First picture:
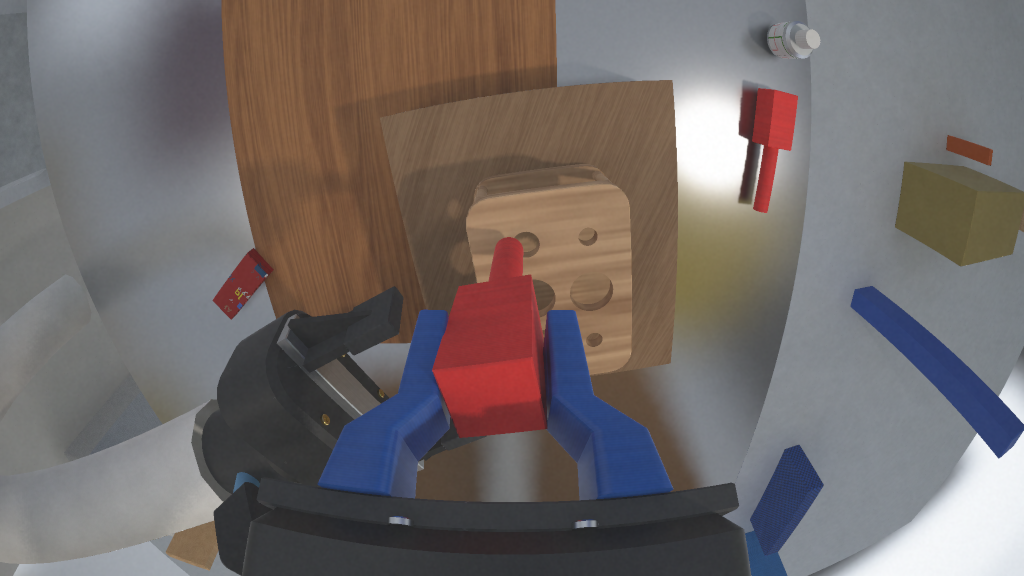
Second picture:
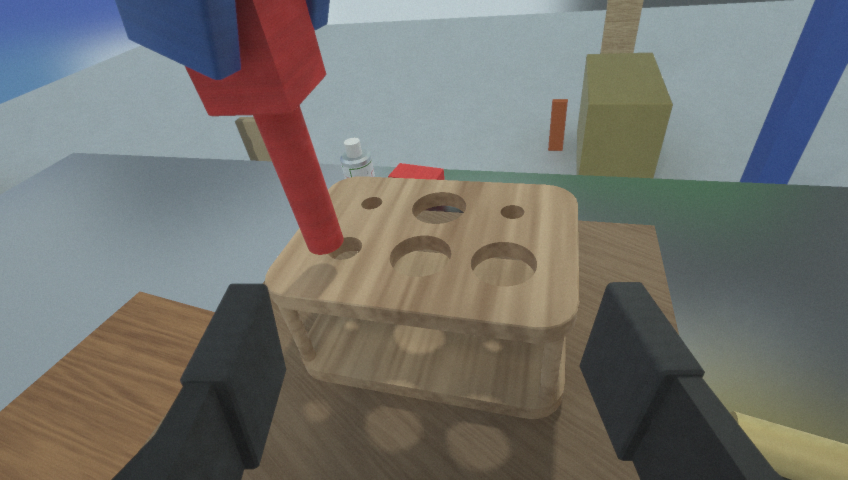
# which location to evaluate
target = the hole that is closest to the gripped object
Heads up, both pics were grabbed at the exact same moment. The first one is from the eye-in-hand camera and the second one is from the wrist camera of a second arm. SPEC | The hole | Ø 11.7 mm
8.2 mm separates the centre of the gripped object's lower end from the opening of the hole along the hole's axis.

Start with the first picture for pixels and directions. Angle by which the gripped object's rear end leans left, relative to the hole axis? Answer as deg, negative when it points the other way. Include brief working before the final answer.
Leading end at [509, 250]
50 mm back along its center line: [501, 314]
If it were straight, that would be at [509, 314]
The difference has a component of 7.1 px left
At about 3.42 px/mm, that's 7.1 / 3.42 = 2.1 mm
Its rear end leans asin(2.1 / 50) = 2° that way, so its leading end points right
So: +2
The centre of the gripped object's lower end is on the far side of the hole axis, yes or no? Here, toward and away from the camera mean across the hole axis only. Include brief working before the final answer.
The first picture: leading end at [509, 250], hole at [525, 244]
The second picture: leading end at [325, 242], hole at [345, 248]
Let g be the gap along the axis, d the offset away from the first picture's camera, and s the offset to the right in the first picture
s ≈ -7.0 mm
In the first picture it looks 1.6 mm out along the axis: 0.36 g + 0.93 d + 0.05 s = 1.6
In the second picture it looks 3.5 mm out along the axis: 0.79 g - 0.38 d + 0.48 s = 3.5
Solving: g = 8.2 mm, d = -1.1 mm
So: no
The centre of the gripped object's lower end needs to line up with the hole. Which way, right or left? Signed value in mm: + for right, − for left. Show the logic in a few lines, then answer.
Leading end at [509, 250], hole at [525, 244]
Gap along the axis ≈ 8.2 mm
Pushed straight in, it lands at [509, 243]
Its miss has a component of 16.8 px left
Scale that way ≈ 2.39 px/mm
Offset = 16.8 / 2.39 = 7.0 mm
So: +7.0
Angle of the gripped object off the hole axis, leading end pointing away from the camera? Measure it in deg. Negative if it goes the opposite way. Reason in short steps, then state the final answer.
Leading end at [509, 250]
50 mm back along its center line: [501, 314]
If it were straight, that would be at [509, 314]
The difference has a component of 0.5 px towards the camera
At about 2.94 px/mm, that's 0.5 / 2.94 = 0.2 mm
Its rear end leans asin(0.2 / 50) = 0° that way
So: 0
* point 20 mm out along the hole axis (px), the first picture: [527, 264]
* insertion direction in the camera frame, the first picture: [-0.01, -0.46, 0.89]
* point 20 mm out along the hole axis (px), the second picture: [330, 199]
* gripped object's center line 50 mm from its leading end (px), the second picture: [268, 87]
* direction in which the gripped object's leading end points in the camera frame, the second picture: [0.12, 0.74, 0.66]
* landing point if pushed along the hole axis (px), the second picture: [331, 261]
